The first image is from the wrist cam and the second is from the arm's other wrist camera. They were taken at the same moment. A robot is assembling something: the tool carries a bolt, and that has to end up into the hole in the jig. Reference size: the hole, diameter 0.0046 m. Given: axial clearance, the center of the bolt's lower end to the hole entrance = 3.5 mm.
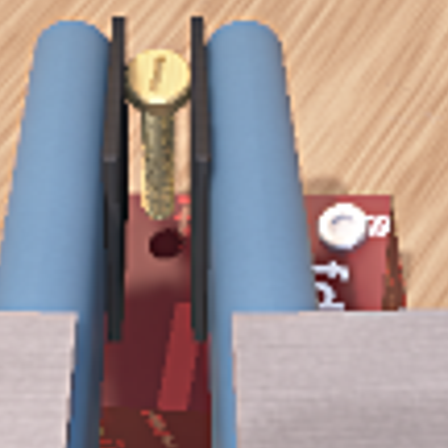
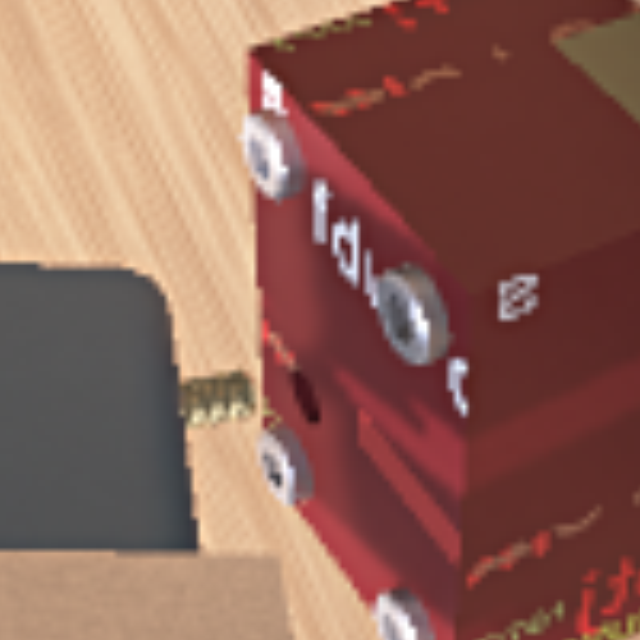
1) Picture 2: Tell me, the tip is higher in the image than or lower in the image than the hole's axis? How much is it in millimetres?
2.0 mm higher
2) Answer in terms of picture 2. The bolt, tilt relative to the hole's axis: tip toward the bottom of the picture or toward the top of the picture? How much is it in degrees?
9 degrees down
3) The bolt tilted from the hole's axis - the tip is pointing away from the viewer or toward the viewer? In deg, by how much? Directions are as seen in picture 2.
Can't tell exactly from this view: somewhere between 2 degrees toward and 29 degrees away. I'd look again from closer, or from another side.
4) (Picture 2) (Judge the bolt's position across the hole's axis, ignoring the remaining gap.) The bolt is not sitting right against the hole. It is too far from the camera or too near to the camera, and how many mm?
Too far from the camera, by 2.8 mm.
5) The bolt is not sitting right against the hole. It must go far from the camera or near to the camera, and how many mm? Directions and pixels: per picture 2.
Near to the camera, by 2.8 mm.
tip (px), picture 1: [159, 207]
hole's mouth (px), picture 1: [166, 244]
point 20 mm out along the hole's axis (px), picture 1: [130, 154]
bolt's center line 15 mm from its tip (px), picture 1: [158, 139]
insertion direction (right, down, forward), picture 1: [0.21, 0.67, 0.71]
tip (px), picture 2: [245, 393]
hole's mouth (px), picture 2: [305, 397]
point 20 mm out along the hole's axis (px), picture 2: [67, 487]
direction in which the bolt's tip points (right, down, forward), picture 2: [0.92, -0.14, 0.36]
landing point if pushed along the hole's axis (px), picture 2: [285, 378]
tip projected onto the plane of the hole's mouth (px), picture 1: [165, 221]
